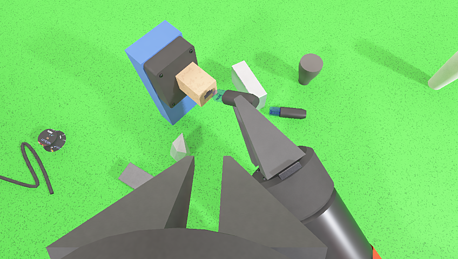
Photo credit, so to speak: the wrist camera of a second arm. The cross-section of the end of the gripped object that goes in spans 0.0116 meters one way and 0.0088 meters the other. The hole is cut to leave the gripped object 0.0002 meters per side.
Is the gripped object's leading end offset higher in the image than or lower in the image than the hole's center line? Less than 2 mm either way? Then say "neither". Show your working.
Tip at (215, 94), hole at (208, 94)
Gap along the axis ≈ 6.5 mm
Pushed straight in, it lands at (211, 91)
Its miss has a component of 4.1 px toward the top of the picture
Scale that way ≈ 0.94 px/mm
Offset = 4.1 / 0.94 = 4.4 mm
Final answer: higher

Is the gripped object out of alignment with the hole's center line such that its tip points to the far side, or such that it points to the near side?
far side

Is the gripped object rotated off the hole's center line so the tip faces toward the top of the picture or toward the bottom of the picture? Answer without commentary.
down
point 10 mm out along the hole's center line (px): (215, 99)
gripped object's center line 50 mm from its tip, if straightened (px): (251, 124)
